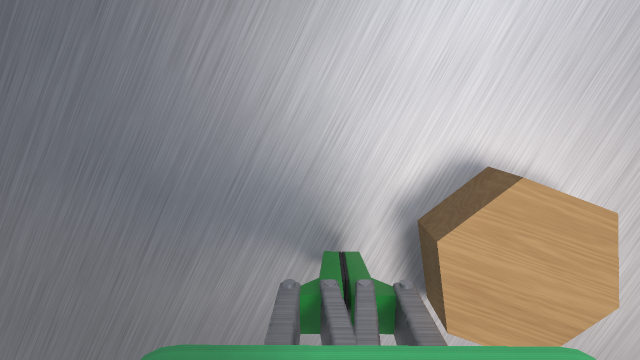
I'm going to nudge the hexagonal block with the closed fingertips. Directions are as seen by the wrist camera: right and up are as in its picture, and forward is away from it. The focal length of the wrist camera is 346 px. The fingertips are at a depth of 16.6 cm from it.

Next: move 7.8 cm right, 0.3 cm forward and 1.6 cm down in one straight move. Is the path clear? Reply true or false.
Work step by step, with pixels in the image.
Path of the gripper's tip: (341, 266) to (500, 298)
Height above the table: 1.4 cm to 1.4 cm
After 3.3 cm, a finger hits the hexagonal block at (442, 282).
Answer: false
